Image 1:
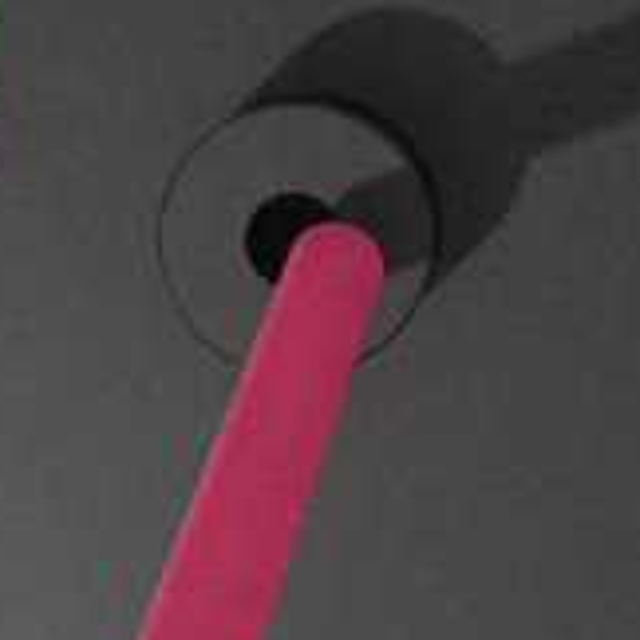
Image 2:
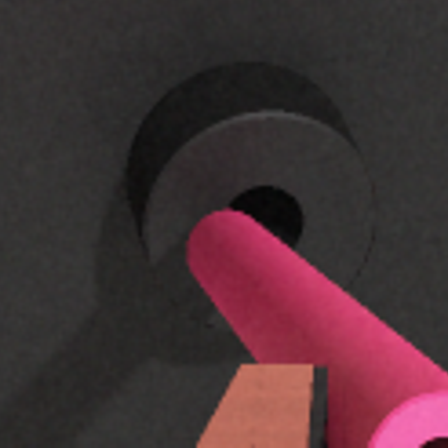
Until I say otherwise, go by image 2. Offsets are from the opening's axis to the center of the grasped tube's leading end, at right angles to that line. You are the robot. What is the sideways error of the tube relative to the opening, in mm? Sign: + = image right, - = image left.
-3.7 mm
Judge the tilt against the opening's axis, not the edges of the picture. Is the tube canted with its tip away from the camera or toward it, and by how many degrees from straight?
Tip away from the camera, 21°
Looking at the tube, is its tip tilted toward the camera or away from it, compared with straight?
away
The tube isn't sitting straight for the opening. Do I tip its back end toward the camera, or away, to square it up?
Away
